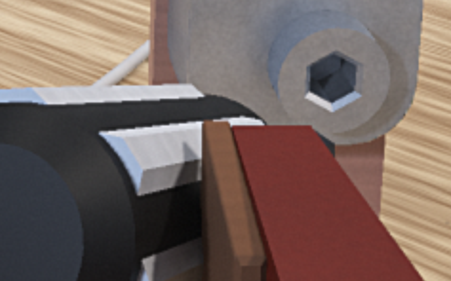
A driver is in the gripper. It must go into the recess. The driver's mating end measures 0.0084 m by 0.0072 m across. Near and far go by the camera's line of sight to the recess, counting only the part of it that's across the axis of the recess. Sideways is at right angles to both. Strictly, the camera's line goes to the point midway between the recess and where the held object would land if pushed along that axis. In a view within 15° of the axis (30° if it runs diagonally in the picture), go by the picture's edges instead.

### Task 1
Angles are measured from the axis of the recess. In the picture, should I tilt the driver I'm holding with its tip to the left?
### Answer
Yes
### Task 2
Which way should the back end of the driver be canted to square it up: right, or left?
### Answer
It should be canted right.
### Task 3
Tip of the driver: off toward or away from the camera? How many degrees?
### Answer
Away, 34°
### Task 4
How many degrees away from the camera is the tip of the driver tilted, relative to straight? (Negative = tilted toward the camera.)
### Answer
34°
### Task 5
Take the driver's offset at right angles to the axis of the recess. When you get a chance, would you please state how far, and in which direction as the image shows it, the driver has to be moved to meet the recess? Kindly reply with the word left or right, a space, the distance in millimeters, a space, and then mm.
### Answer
right 9.1 mm
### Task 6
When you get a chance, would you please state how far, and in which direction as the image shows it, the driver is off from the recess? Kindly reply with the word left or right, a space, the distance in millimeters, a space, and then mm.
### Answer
left 9.1 mm
